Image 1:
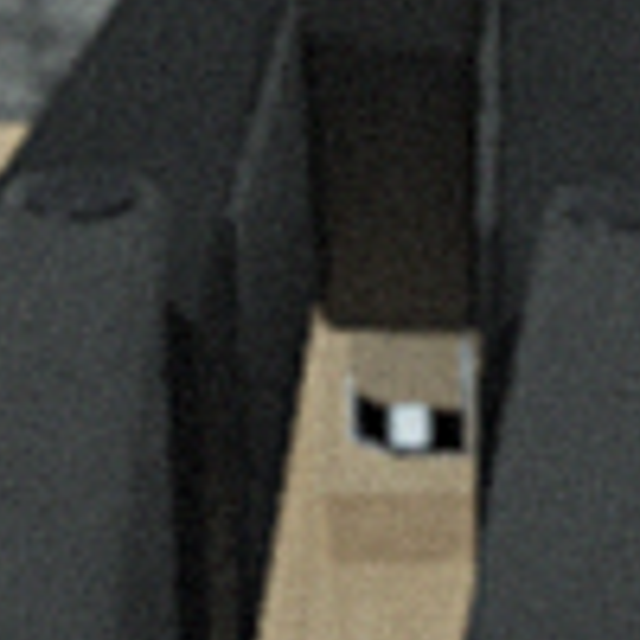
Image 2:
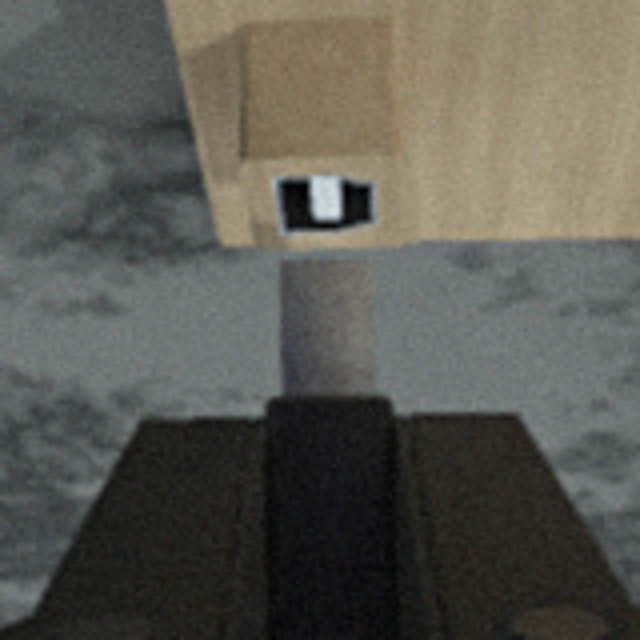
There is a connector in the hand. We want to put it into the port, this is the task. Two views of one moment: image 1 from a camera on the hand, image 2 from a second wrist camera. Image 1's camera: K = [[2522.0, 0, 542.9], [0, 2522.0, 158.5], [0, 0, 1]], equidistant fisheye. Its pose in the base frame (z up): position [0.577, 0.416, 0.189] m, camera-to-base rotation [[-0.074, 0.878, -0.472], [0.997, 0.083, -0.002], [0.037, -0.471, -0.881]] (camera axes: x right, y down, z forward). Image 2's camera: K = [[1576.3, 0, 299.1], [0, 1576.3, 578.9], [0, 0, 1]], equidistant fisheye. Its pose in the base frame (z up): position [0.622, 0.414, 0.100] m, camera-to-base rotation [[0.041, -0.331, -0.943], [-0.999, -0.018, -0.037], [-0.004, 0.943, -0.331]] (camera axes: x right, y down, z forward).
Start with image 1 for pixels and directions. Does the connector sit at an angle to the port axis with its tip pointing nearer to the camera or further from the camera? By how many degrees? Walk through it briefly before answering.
Tip at (408, 358)
30 mm back along its center line: (398, 69)
If it were straight, that would be at (402, 143)
The difference has a component of 77.8 px further from the camera
At about 15.42 px/mm, that's 77.8 / 15.42 = 5.0 mm
Its back end leans asin(5.0 / 30) = 10° that way, so its tip points nearer to the camera
Answer: 10 deg nearer
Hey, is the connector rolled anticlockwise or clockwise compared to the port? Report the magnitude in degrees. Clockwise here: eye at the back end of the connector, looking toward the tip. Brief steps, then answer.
Across its tip, its midline runs from (353, 357) to (463, 359)
Matched to the port, that would run from (353, 359) to (463, 357)
So it's rolled about 3° clockwise
Answer: 3 deg clockwise
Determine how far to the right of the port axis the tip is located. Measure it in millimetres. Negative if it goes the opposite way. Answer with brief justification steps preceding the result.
Tip at (408, 358), port at (409, 397)
Gap along the axis ≈ 6.9 mm
Pushed straight in, it lands at (409, 397)
Its miss has a component of 0.2 px to the right
Scale that way ≈ 14.46 px/mm
Offset = 0.2 / 14.46 = 0.0 mm
Answer: 0.0
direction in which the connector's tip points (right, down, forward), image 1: [-0.02, 0.61, 0.79]
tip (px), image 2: (326, 275)
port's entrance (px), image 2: (326, 204)
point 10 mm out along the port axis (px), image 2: (326, 308)
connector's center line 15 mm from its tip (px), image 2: (329, 452)
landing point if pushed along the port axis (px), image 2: (325, 204)
